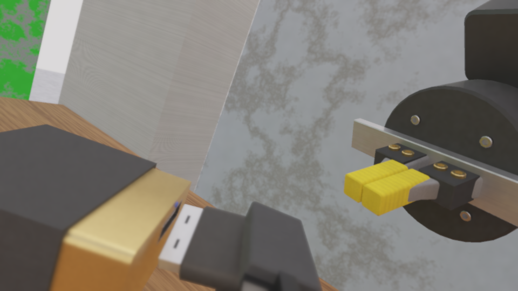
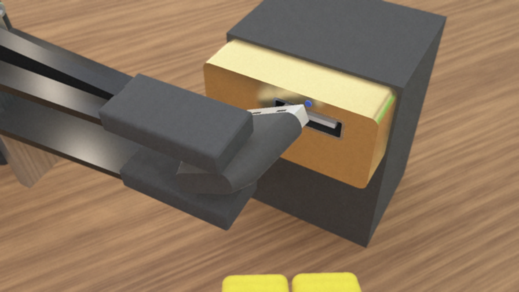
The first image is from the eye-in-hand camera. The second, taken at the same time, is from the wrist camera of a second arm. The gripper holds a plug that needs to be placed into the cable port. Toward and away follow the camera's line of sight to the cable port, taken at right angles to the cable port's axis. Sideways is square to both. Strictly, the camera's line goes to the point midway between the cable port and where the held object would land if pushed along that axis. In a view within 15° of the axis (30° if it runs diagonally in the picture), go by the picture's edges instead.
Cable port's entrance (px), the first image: (170, 219)
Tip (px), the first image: (172, 233)
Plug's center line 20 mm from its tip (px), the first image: (234, 250)
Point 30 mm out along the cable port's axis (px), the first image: (254, 248)
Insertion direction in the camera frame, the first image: [-0.94, -0.34, -0.04]
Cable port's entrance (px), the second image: (307, 118)
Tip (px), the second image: (277, 114)
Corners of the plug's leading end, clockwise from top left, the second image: (247, 109), (303, 103), (309, 120), (253, 124)
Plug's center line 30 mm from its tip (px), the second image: (217, 169)
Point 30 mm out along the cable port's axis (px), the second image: (256, 185)
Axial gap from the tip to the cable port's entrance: 3.0 mm
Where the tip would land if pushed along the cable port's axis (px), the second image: (282, 109)
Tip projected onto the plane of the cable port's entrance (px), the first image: (163, 230)

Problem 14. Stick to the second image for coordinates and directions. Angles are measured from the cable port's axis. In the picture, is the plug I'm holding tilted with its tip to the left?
No

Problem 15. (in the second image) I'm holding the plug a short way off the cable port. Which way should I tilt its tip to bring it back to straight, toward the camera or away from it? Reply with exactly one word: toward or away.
toward

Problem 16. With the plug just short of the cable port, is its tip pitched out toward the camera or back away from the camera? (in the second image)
Back away from the camera

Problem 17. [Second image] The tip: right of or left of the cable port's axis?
Left

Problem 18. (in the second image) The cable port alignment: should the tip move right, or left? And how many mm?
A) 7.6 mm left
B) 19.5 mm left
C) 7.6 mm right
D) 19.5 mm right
C

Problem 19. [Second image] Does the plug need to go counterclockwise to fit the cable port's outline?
No

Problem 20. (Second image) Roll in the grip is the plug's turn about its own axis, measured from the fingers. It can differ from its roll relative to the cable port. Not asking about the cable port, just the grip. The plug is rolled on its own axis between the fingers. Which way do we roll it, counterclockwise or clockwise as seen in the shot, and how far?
Clockwise, 27.6°

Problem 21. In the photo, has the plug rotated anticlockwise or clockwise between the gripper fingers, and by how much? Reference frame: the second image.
It has rotated 27.6° anticlockwise between the fingers.

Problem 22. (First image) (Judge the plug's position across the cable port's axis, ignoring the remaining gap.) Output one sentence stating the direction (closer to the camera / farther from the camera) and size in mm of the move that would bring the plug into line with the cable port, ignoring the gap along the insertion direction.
Move it 7.4 mm farther from the camera.

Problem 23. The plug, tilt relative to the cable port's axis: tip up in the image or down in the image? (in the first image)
Down

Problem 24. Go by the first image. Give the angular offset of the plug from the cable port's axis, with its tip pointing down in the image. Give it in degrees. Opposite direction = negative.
4.0
